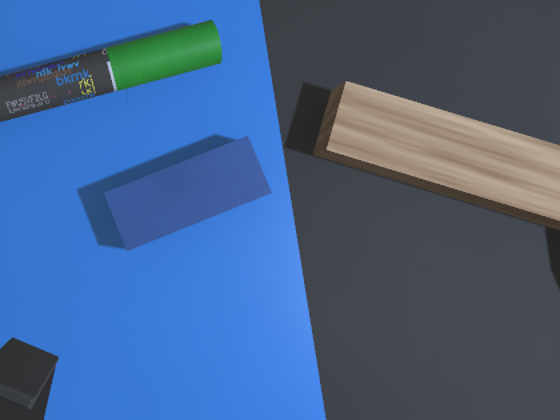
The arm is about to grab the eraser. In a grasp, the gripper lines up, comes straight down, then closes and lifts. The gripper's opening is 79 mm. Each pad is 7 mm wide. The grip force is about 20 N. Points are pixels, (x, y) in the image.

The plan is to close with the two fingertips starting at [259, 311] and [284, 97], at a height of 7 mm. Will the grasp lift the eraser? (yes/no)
no
